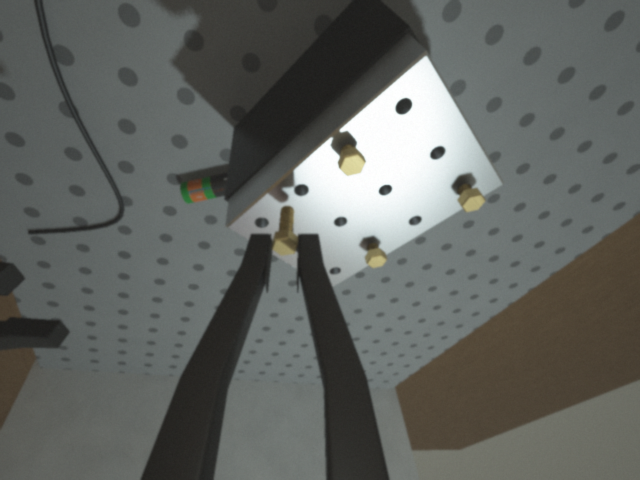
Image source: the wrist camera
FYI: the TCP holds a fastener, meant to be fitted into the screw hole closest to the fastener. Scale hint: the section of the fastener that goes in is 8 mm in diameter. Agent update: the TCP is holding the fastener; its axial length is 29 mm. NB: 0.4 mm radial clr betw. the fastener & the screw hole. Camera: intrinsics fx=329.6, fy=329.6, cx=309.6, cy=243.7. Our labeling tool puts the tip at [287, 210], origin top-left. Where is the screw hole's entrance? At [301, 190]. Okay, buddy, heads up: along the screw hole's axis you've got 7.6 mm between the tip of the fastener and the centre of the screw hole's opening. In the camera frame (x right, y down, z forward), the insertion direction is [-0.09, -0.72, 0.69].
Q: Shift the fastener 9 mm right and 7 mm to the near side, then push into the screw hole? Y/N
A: No. Tilt the fastener's tail end 5.4° right, pivoting on its tip. Then make that move, and push it straight in.

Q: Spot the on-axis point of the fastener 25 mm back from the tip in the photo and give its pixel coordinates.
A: [285, 241]

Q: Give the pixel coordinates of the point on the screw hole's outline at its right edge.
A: [309, 189]

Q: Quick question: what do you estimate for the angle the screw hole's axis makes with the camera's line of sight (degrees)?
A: 37.2°

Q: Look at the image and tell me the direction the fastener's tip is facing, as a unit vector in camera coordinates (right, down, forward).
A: [0.00, -0.72, 0.70]

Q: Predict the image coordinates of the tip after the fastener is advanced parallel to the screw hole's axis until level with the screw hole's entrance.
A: [286, 201]

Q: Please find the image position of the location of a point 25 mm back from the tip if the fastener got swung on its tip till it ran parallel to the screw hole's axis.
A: [289, 242]
